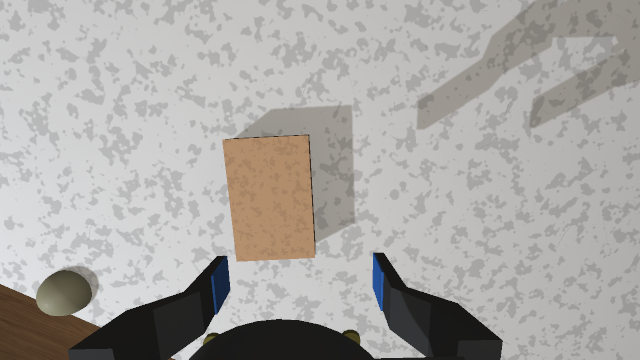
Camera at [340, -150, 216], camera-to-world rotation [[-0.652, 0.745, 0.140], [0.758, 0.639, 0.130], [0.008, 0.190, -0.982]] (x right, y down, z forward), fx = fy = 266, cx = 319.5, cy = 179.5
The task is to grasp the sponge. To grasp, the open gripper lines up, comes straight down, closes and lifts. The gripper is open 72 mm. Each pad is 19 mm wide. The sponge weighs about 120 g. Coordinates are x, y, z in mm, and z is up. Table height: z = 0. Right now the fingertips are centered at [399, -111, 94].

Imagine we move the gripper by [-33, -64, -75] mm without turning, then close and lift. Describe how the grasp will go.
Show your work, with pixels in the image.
Open fingertips: [220, 134] and [319, 132]
Their height above the table: 19 mm
Way in: clear.
The fingers overlap it by 7 mm from their tips.
Width at the pads: 60 mm
Once gripped, the pads press on it head-on.
Weight: about 120 g
Center of mass: [273, 196], 45 mm horizontally from the middle of where it's gripped
The pads can hold that.
Answer: It's held firmly, and lifts cleanly.

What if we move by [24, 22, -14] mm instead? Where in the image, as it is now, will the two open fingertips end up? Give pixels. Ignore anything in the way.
[243, 311] and [368, 308]

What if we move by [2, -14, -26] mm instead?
[221, 237] and [343, 235]

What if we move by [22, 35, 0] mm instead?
[256, 341] and [391, 337]

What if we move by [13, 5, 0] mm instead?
[221, 295] and [362, 292]
